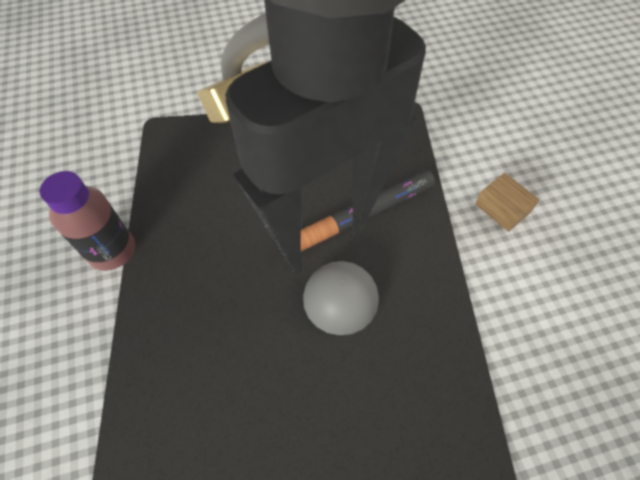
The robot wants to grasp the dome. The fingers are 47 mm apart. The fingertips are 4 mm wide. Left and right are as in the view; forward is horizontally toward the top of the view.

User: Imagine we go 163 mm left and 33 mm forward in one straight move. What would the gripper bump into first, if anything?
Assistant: The bottle
